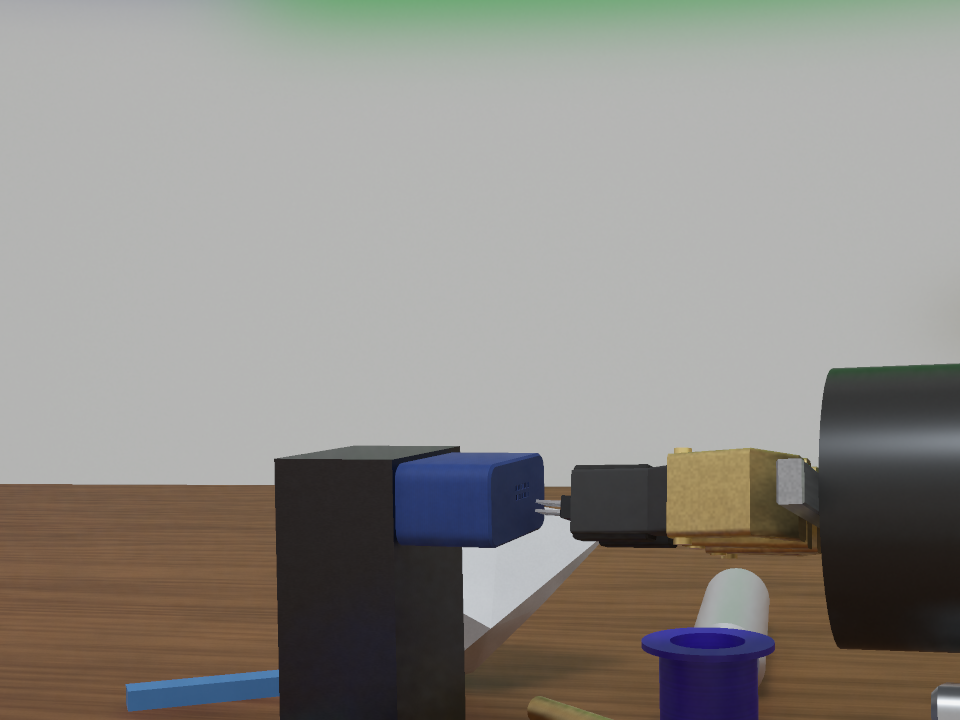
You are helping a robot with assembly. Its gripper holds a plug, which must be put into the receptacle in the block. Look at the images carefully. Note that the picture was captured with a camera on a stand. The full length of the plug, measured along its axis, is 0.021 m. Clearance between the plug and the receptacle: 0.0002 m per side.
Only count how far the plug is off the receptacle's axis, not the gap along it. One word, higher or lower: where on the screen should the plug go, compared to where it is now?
higher

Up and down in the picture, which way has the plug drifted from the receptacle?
Down

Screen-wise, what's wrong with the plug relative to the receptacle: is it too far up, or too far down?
It's too far down on the screen.

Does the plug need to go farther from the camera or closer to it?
Closer to the camera, by 2 mm.
